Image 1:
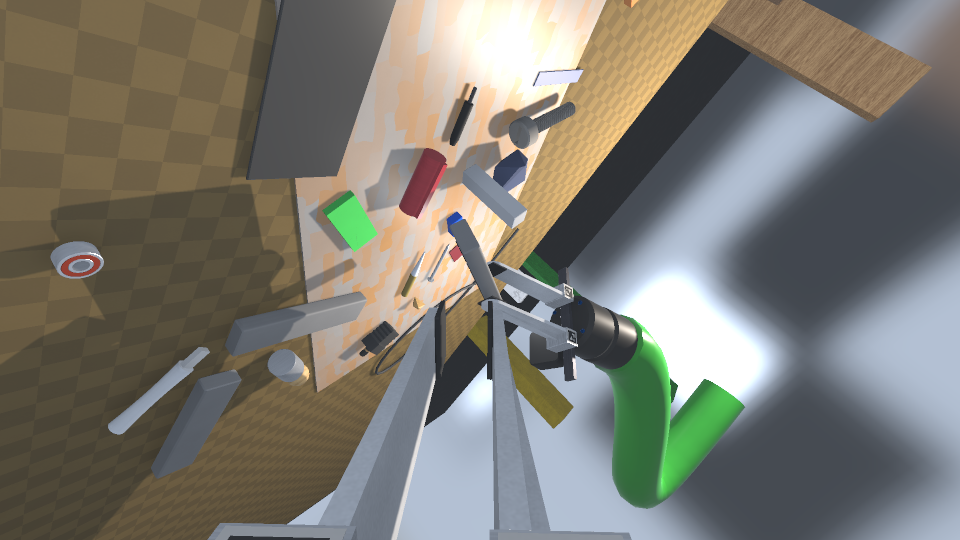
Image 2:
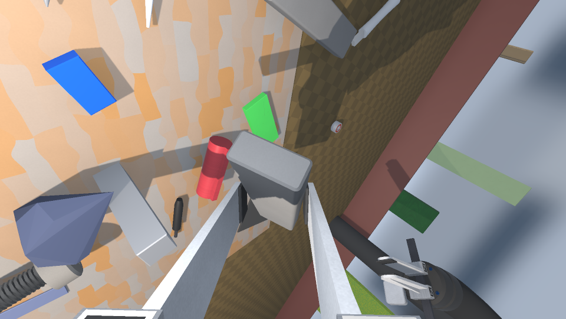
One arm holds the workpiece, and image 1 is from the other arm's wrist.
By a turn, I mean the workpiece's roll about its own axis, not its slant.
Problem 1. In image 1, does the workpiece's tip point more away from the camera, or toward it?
Toward

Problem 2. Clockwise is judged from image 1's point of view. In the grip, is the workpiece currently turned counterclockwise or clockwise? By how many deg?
Counterclockwise, 26°
